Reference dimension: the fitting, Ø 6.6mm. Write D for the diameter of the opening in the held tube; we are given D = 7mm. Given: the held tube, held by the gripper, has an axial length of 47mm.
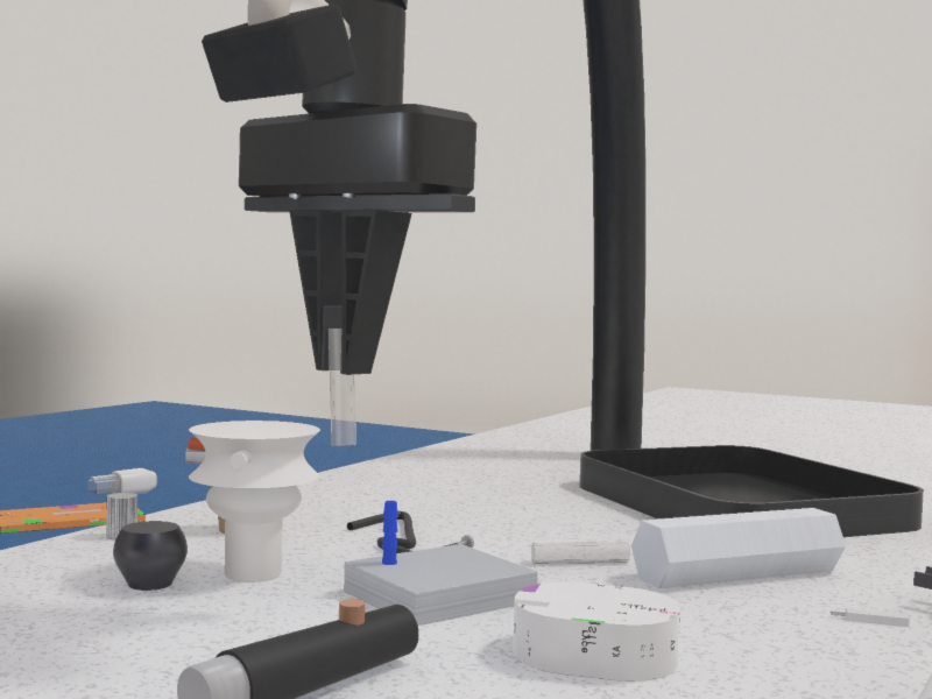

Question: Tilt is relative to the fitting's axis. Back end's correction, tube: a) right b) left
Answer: a
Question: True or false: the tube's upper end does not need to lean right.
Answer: false
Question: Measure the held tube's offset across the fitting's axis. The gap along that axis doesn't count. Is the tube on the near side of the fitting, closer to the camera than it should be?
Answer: Yes
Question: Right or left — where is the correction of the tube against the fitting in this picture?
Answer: Right
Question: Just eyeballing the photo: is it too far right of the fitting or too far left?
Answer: It's too far left.
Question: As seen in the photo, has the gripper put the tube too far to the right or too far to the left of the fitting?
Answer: It has put it too far to the left.
